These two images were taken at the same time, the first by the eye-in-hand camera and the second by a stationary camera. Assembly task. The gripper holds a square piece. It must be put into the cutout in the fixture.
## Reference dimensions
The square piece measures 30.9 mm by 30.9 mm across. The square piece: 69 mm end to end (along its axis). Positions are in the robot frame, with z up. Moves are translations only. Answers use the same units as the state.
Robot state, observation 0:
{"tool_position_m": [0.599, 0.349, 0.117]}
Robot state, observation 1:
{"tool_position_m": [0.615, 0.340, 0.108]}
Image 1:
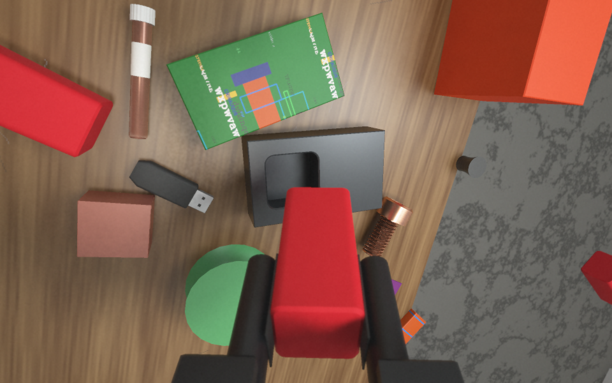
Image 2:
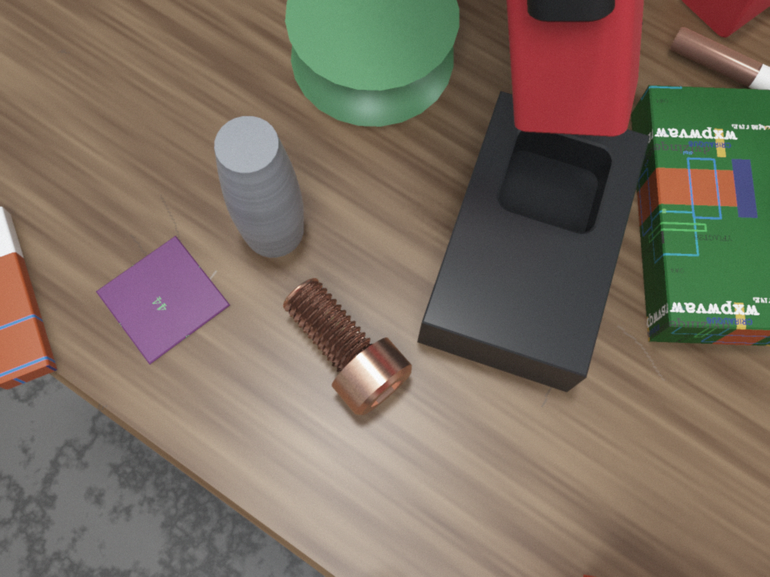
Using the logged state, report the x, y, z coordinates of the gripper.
[0.615, 0.340, 0.108]

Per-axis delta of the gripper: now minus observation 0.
[0.016, -0.009, -0.009]

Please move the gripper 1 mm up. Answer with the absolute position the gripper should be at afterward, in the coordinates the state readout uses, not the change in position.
[0.615, 0.340, 0.109]
